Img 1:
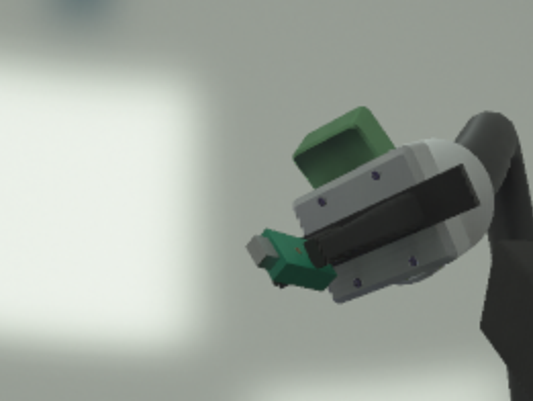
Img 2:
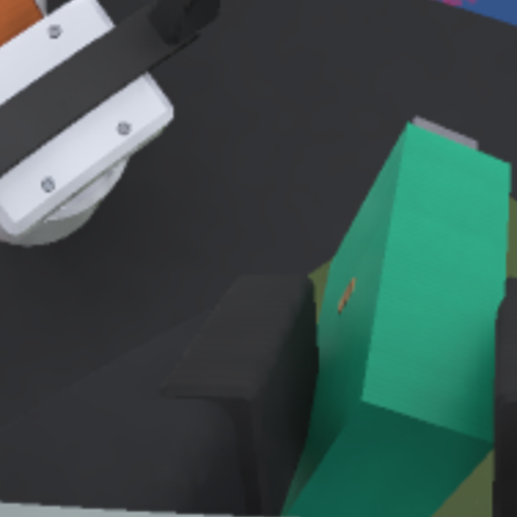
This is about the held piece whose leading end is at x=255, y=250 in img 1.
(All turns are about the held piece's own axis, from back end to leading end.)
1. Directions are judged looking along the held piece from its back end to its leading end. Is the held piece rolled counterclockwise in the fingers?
no

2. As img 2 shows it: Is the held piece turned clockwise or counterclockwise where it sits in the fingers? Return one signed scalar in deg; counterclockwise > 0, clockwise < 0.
-26

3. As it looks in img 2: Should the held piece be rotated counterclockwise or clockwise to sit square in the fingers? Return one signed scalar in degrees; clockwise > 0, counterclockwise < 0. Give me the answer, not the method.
-26

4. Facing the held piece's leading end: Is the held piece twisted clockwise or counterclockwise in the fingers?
counterclockwise
